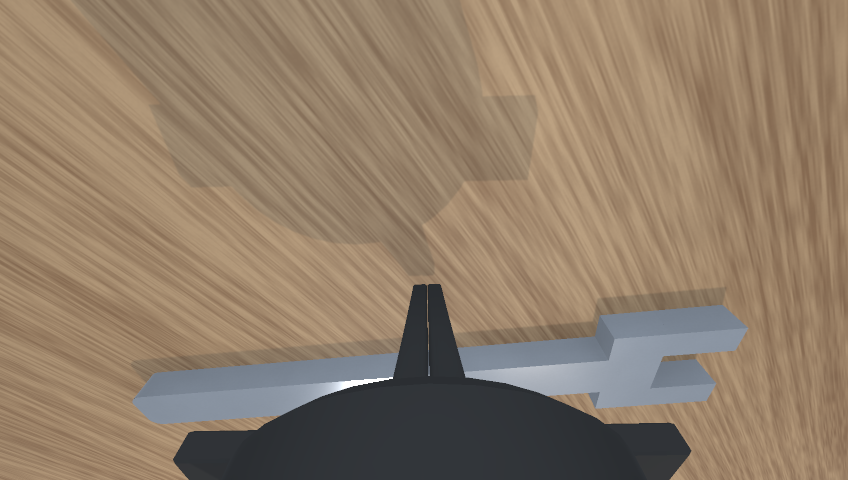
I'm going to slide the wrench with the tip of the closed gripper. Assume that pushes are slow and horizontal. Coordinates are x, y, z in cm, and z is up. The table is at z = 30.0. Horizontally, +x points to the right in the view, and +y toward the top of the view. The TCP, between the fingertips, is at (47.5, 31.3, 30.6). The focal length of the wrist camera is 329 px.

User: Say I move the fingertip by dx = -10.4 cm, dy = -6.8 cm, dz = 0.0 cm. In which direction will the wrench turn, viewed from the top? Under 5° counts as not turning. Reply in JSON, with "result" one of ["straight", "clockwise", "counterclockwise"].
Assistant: {"result": "counterclockwise"}
